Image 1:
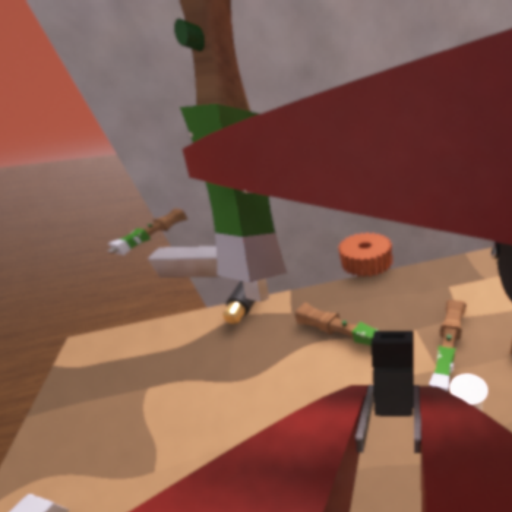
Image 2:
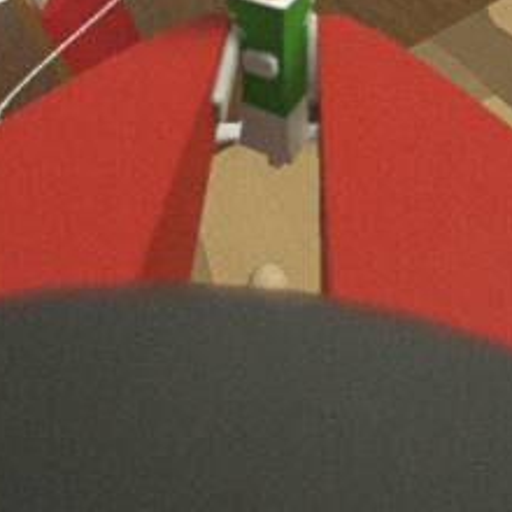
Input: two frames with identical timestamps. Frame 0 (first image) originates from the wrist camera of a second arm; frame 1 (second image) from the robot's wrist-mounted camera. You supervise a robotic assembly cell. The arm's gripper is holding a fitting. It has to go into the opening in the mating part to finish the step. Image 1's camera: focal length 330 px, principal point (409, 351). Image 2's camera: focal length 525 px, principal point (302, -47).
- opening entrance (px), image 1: (393, 335)
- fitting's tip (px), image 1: (257, 298)
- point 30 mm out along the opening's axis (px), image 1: (390, 212)
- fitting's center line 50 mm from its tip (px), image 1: (211, 36)
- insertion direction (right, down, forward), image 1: [0.00, 0.90, 0.43]
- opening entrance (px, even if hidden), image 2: (268, 392)
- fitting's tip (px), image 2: (280, 157)
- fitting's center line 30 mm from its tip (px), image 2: (273, 28)
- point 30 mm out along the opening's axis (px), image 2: (264, 247)
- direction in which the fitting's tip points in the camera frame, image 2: [0.02, 0.90, 0.44]
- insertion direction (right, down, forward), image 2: [-0.01, 0.91, 0.41]
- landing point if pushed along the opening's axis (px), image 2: (280, 194)
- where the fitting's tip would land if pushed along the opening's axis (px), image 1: (264, 334)

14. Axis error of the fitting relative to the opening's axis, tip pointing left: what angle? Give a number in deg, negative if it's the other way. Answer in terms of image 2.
-1.8

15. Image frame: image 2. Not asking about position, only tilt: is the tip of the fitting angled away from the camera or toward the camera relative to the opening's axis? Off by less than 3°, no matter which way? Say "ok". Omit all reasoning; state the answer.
ok

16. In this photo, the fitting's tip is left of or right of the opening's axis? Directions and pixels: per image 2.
right

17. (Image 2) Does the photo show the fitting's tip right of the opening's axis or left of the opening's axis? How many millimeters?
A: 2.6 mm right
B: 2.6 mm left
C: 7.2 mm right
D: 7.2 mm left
A

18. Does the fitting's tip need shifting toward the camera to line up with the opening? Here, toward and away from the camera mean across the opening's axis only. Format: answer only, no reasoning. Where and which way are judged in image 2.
yes

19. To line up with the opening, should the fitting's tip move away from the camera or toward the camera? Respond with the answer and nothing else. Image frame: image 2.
toward

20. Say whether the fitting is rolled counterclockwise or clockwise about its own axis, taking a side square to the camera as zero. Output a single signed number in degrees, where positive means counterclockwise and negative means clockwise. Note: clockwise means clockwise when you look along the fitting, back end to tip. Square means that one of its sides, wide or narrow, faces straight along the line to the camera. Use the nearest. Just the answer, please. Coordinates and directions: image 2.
-32.2

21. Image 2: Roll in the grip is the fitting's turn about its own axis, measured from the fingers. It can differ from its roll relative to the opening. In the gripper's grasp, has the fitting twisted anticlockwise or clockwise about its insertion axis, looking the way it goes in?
Clockwise

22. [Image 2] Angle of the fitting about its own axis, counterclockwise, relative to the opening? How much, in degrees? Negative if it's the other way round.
-27.1

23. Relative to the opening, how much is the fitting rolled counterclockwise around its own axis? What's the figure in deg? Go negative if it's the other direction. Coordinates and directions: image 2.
-27.1

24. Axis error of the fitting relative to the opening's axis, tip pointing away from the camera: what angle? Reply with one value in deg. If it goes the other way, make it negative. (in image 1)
2.2

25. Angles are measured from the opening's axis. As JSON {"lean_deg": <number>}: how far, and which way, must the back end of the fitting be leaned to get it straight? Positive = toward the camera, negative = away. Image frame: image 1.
{"lean_deg": -2.2}
